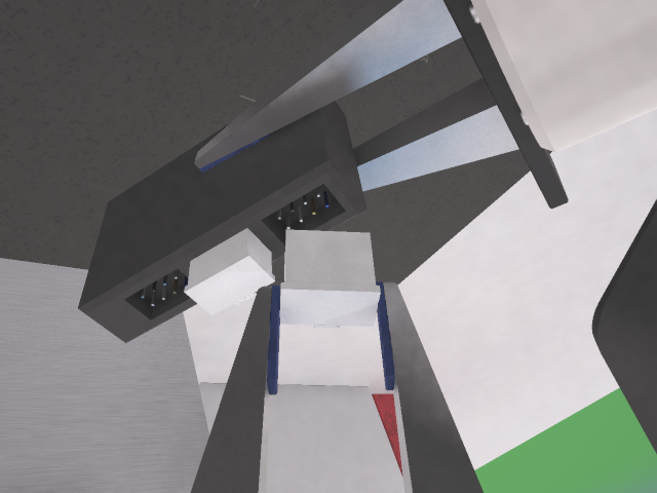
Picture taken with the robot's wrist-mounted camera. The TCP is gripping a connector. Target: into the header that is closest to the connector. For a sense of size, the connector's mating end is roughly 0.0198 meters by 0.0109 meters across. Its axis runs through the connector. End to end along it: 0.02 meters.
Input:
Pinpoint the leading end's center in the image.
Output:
(326, 247)
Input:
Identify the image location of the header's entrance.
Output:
(303, 215)
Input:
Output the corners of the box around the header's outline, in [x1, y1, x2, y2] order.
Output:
[260, 183, 346, 245]
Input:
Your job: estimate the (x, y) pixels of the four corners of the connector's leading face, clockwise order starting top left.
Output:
(286, 228), (369, 231), (364, 264), (284, 261)
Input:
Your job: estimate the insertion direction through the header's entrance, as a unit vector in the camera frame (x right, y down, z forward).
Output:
[-0.09, -0.65, 0.76]
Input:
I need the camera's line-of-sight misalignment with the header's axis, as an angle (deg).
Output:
38°
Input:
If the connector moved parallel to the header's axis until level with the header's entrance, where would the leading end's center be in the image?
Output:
(320, 201)
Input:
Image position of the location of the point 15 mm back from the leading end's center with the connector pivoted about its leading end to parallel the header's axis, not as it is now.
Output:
(332, 290)
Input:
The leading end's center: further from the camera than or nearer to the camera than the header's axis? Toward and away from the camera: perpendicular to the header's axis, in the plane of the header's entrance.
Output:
Nearer
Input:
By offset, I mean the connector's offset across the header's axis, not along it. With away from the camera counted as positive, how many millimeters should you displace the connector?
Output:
4 mm
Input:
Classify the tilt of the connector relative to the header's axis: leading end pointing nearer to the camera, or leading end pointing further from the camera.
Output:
Nearer
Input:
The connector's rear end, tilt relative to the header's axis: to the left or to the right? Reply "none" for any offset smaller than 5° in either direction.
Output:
none
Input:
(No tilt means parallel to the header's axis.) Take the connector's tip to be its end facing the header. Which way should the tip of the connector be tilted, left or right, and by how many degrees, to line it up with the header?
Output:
Left, 4 degrees
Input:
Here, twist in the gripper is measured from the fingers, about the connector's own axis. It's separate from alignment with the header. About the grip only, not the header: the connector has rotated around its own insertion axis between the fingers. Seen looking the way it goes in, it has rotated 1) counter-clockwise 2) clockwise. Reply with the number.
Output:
2
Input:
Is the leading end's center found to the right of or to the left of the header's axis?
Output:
Right
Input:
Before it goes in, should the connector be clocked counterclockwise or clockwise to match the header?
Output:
counterclockwise
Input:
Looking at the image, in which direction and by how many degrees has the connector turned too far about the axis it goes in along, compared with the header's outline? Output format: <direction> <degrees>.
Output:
clockwise 37
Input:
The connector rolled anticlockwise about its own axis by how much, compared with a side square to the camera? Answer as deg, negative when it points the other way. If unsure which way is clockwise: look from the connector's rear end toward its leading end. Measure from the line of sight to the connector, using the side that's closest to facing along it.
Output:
-6
